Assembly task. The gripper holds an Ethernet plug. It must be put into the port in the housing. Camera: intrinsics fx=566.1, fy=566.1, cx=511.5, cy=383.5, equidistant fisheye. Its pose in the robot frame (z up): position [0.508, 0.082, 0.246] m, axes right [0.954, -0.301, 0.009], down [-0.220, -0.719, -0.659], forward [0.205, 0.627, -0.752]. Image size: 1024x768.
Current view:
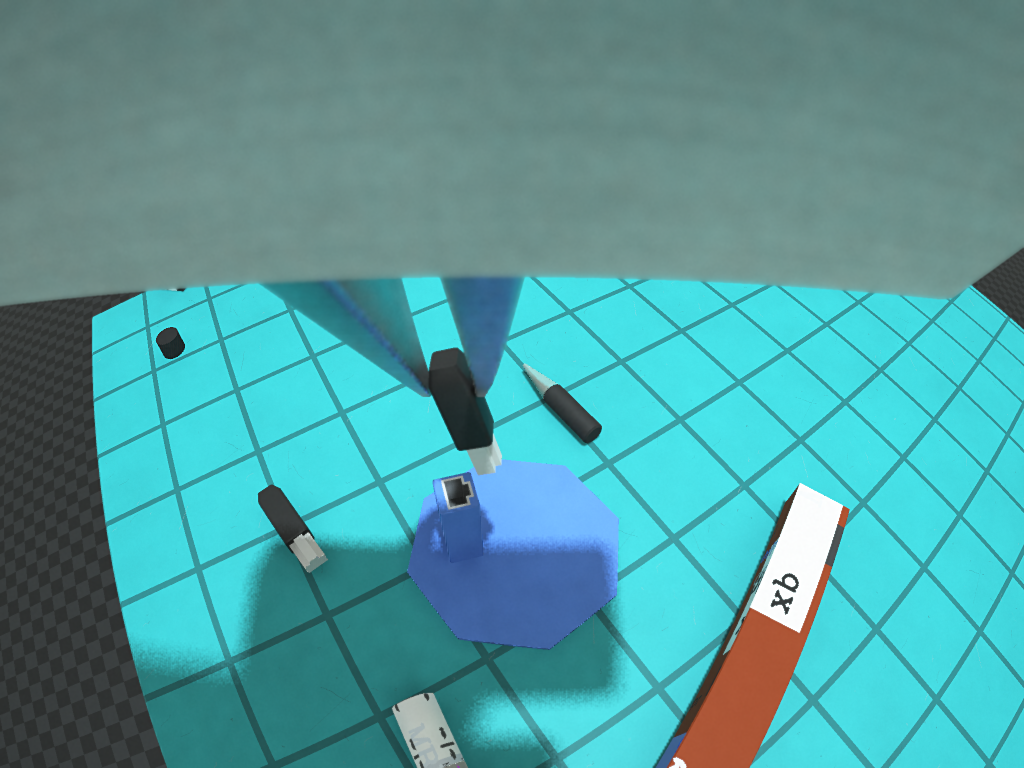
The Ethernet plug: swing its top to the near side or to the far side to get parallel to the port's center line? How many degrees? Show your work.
If it were straight, the Ethernet plug would be seen about 33° from end-on
It's seen about 44° from end-on
Its top leans 44 - 33 = 11° to the far side, so its bottom points to the near side
So: 11° to the near side

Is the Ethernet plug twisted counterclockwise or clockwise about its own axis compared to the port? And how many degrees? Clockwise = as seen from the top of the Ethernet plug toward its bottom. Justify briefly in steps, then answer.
Across its bottom, its midline runs from (476, 464) to (498, 460)
Matched to the port, that would run from (476, 466) to (498, 458)
So it's rolled about 16° clockwise
So: 16° clockwise

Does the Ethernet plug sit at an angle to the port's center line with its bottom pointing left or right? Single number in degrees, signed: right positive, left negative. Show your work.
Bottom at (487, 462)
50 mm back along its center line: (444, 359)
If it were straight, that would be at (483, 371)
The difference has a component of 38.1 px left
At about 3.25 px/mm, that's 38.1 / 3.25 = 11.7 mm
Its top leans asin(11.7 / 50) = 14° that way, so its bottom points right
So: 14

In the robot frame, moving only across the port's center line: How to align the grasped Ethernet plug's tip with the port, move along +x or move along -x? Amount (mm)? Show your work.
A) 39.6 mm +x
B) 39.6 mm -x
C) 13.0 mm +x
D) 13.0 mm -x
Move right ≈ -13.3 mm, along [0.98, -0.18, 0.00]
Move to the far side ≈ 0.3 mm, along [0.18, 0.98, 0.00]
x: -13.3 × 0.98 + 0.3 × 0.18 = -13.0 mm
So: D

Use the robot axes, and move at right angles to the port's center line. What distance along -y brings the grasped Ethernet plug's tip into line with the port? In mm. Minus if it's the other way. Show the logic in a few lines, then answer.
Move right ≈ -13.3 mm, along [0.98, -0.18, 0.00]
Move to the far side ≈ 0.3 mm, along [0.18, 0.98, 0.00]
y: -13.3 × -0.18 + 0.3 × 0.98 = 2.7 mm
So: -2.7

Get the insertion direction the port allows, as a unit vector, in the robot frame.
[0.00, 0.00, -1.00]

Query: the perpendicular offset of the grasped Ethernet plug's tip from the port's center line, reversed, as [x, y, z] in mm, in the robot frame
[-13.0, 2.7, 0.0]
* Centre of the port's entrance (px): (455, 492)
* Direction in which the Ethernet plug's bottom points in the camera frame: [0.24, 0.74, 0.63]
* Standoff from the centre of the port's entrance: 19.9 mm
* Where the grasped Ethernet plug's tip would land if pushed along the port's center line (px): (488, 490)
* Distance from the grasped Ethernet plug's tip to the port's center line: 13.3 mm
